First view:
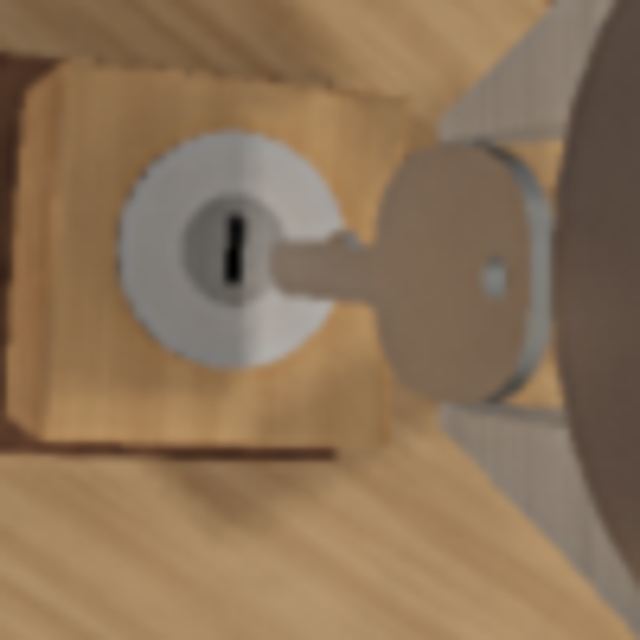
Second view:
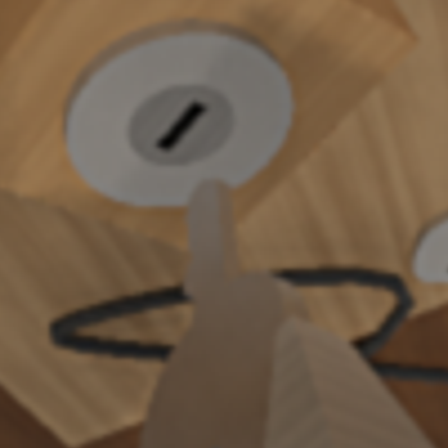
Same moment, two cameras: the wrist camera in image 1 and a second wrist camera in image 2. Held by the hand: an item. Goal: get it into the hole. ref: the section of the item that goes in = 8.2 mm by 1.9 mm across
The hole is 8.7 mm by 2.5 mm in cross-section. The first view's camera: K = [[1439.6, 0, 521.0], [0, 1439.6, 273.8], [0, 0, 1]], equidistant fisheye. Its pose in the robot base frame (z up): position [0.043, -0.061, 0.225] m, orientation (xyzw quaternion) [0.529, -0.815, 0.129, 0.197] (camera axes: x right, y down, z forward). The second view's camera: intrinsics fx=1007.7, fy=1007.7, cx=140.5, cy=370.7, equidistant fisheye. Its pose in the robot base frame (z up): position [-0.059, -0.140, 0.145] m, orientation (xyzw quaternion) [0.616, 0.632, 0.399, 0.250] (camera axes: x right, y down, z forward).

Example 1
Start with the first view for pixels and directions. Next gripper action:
Swing the item's rear end 3.7° toward the top of the picture and 13.2° toward the viewer, pivoting on its leading end. Roll it 3.6° clockwise, as seen from its rear end. Shift the item 1.3 mm toward the top of the picture and 1.0 mm toward the viewer. Then guide it straight in.
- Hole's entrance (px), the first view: (235, 250)
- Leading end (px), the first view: (274, 259)
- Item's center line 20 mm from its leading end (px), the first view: (370, 266)
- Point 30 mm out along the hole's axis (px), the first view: (311, 245)
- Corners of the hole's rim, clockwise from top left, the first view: (227, 214), (246, 216), (242, 285), (223, 284)
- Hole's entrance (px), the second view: (181, 126)
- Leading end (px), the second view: (202, 190)
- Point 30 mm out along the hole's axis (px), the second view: (235, 305)
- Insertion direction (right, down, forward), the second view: [-0.18, -0.81, 0.56]
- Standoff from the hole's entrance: 13.5 mm
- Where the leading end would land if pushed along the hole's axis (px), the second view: (179, 117)
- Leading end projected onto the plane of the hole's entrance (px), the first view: (242, 260)
